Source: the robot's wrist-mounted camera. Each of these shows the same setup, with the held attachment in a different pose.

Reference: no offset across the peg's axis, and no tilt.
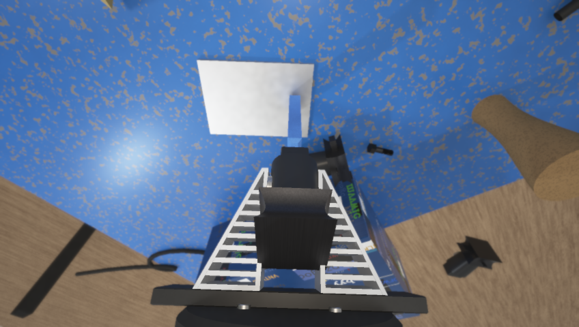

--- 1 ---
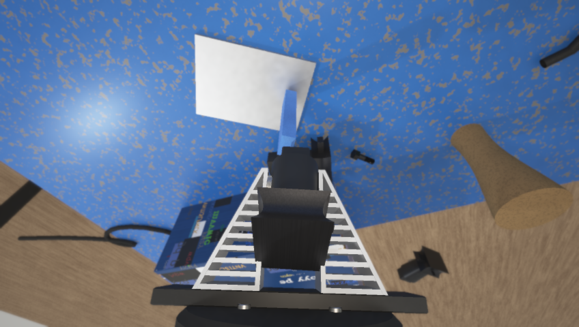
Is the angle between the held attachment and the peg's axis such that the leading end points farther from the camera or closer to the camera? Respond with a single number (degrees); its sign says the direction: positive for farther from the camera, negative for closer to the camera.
2
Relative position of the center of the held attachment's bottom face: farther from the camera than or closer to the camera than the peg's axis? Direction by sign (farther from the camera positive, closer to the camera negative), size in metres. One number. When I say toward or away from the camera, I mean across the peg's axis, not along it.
0.001
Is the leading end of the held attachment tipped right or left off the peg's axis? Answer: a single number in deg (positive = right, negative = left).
1
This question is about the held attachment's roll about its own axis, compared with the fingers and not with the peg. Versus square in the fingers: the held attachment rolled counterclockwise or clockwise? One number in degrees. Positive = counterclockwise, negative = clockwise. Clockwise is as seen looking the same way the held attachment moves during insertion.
0
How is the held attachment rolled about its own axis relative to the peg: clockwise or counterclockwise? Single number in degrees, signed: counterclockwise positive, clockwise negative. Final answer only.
11

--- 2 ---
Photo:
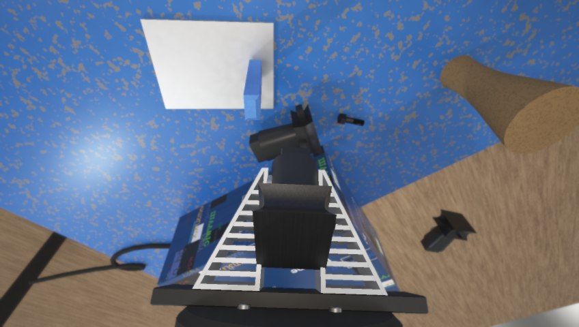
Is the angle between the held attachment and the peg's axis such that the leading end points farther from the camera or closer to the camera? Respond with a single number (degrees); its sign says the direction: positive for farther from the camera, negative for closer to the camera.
3
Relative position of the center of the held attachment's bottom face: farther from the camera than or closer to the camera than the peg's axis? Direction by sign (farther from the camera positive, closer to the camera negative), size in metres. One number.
0.025
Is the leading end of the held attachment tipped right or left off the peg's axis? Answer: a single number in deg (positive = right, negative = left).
6
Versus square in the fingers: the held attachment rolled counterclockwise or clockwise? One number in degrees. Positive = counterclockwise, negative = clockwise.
0
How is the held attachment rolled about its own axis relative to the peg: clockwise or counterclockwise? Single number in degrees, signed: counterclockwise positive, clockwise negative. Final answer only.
0

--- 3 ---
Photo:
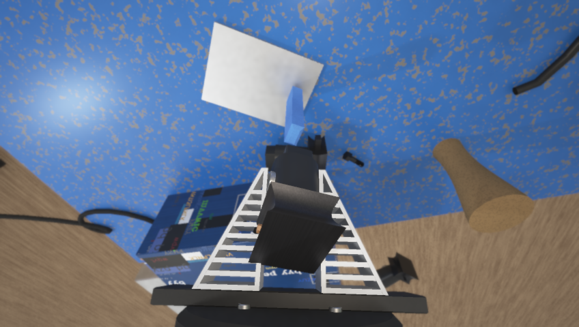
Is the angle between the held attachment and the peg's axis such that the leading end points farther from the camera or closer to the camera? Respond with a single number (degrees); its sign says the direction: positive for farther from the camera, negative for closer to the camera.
0
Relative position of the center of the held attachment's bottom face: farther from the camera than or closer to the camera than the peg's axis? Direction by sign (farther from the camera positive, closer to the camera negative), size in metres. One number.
0.002
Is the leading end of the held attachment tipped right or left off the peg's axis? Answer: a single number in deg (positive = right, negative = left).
0
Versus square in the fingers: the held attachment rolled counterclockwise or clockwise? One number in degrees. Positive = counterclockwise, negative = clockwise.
-15
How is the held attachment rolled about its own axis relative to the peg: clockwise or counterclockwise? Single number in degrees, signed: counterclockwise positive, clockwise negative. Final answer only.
3

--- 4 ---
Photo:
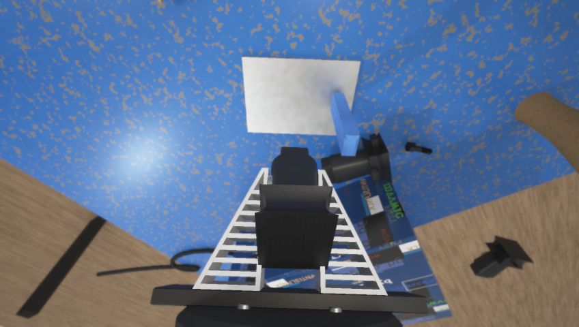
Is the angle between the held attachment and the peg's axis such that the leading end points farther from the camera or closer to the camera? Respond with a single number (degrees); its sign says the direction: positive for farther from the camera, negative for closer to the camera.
2
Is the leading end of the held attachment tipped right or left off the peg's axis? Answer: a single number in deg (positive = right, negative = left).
-1
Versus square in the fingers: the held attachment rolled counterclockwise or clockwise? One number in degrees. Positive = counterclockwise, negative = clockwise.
0
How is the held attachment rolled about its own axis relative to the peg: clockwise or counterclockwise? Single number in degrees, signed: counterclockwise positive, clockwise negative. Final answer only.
0

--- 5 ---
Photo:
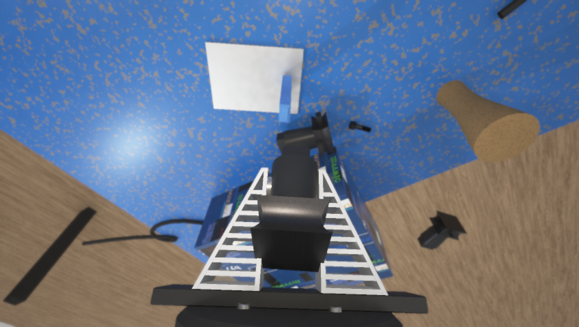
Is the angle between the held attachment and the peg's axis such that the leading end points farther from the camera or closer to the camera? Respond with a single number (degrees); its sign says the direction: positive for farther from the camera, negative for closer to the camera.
-7
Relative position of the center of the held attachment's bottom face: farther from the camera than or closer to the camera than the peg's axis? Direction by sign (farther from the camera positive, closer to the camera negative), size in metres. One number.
-0.002
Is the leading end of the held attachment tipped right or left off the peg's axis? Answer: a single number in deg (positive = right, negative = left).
2
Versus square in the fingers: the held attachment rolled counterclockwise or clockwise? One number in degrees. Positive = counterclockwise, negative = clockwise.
0
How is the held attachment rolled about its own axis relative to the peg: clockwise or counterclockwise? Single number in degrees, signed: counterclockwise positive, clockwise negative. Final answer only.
2

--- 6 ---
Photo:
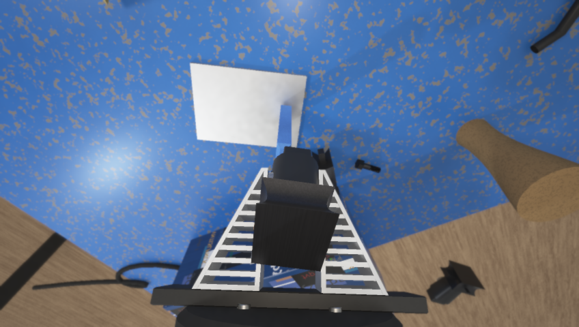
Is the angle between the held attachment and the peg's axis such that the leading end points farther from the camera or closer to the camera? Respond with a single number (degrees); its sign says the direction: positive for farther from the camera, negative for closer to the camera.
0
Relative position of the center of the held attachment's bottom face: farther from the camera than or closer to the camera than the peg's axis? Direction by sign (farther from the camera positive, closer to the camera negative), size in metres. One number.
0.001
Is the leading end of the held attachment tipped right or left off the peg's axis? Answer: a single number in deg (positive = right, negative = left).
2
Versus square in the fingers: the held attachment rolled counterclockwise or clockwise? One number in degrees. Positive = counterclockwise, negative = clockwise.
-6
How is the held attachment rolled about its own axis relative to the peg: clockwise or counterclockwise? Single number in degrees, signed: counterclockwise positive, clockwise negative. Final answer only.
-1

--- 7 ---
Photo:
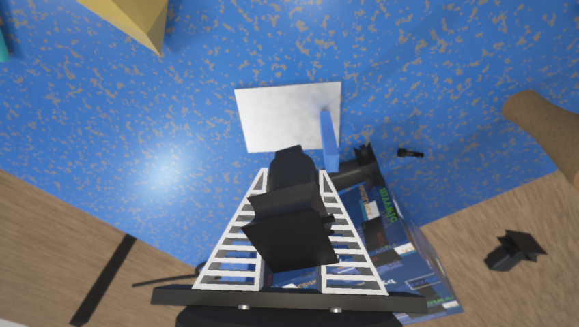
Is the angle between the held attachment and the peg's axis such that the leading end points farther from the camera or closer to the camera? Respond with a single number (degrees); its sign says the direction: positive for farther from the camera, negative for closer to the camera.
0
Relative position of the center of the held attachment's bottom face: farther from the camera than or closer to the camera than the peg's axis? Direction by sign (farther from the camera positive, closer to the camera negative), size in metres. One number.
-0.018
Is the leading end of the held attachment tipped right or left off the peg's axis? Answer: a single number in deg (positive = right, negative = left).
-1
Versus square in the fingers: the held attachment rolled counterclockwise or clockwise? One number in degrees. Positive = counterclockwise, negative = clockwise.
21
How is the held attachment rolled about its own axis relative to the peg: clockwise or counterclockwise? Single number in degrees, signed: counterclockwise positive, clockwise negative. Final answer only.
14
